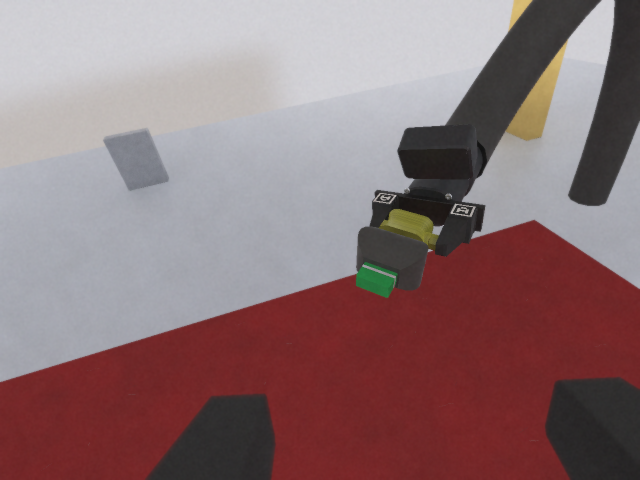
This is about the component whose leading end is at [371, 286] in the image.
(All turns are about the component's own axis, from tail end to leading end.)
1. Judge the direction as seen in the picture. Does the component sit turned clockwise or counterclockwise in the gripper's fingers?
Clockwise
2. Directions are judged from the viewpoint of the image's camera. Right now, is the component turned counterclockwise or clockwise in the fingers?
Clockwise
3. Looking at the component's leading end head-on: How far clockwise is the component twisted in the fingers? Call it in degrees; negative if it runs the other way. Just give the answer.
7
